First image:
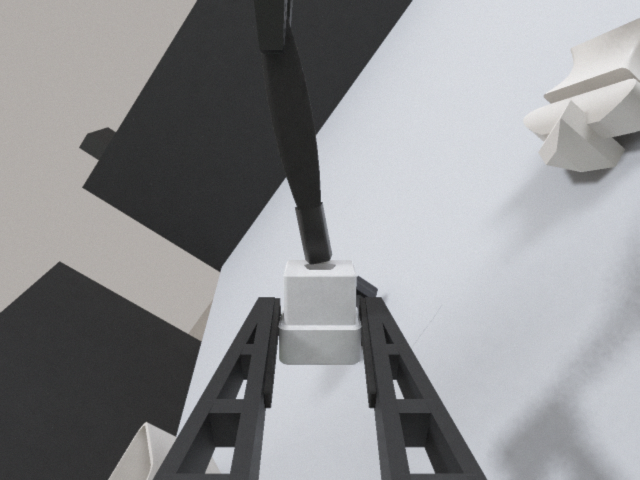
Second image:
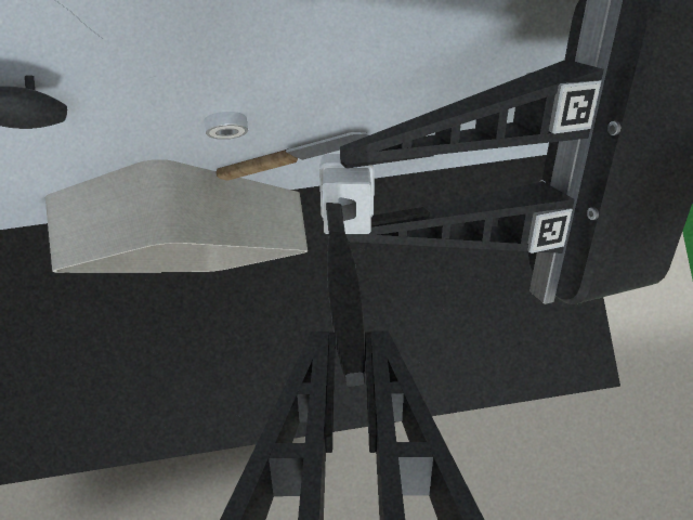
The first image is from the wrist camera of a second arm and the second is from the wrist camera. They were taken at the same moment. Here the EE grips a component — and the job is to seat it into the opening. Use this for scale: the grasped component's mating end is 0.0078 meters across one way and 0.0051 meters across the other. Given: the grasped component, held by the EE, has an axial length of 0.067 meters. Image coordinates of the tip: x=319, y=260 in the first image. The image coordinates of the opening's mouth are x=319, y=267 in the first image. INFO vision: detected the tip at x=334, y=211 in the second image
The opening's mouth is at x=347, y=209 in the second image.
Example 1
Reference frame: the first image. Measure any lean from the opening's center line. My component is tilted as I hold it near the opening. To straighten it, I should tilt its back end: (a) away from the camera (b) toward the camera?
a

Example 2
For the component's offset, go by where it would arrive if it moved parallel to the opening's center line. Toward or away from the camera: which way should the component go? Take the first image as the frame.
Toward the camera
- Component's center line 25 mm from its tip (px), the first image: x=302, y=171
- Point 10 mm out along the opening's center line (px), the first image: x=319, y=230

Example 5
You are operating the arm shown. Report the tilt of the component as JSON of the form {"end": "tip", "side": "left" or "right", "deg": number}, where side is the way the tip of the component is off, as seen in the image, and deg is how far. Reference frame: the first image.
{"end": "tip", "side": "right", "deg": 10}

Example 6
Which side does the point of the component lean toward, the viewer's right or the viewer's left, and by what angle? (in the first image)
The viewer's right, 10°
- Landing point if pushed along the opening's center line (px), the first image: x=319, y=263
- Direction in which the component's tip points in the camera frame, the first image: [0.18, 0.94, 0.29]
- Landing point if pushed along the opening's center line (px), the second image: x=334, y=210
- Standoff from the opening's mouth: 0.8 mm
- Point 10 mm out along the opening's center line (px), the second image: x=347, y=223

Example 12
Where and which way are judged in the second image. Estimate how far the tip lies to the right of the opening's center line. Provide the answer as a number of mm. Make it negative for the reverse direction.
-4.2

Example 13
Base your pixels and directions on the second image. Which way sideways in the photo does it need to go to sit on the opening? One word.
right
